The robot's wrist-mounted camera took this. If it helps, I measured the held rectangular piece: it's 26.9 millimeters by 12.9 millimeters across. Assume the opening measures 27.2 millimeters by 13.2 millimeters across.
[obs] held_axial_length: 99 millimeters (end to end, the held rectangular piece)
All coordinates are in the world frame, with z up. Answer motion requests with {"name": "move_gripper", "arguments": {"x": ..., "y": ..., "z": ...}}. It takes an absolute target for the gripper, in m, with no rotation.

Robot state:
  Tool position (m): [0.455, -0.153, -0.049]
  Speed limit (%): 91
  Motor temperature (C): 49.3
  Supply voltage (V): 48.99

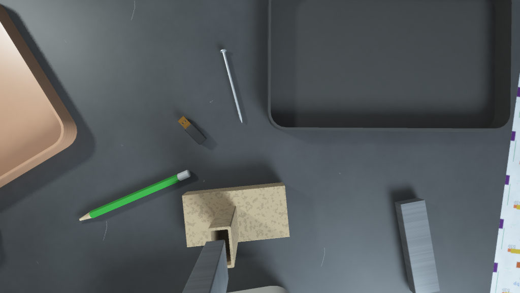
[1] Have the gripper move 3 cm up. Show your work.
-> Now at [0.455, -0.153, -0.049]
Move by [0.000, 0.000, 0.030]
x: 0.455 + 0.000 = 0.455
y: -0.153 + 0.000 = -0.153
z: -0.049 + 0.030 = -0.019
=> {"name": "move_gripper", "arguments": {"x": 0.455, "y": -0.153, "z": -0.019}}
